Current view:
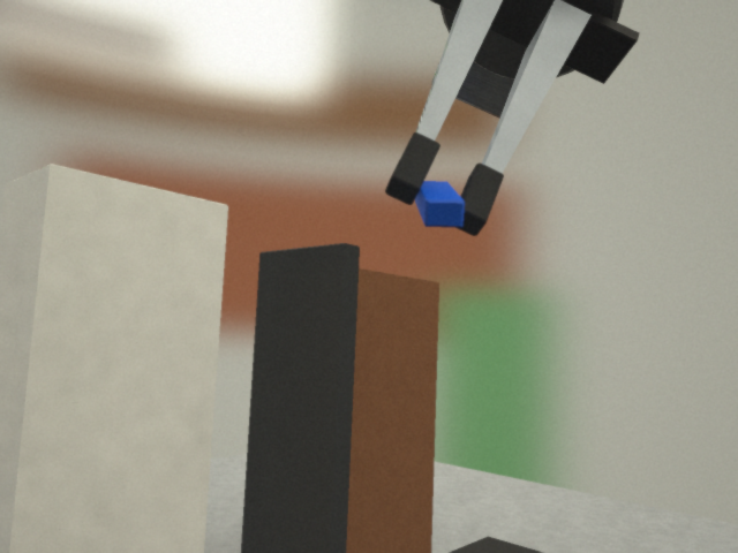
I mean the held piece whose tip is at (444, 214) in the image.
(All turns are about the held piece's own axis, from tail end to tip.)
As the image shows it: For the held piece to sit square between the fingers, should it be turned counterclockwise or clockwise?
clockwise
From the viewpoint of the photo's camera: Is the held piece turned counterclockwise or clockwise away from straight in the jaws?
counterclockwise
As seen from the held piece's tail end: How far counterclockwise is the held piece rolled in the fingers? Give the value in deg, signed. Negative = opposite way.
-23
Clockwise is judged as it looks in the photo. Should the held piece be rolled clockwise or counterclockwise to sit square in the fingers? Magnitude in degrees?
23 degrees clockwise
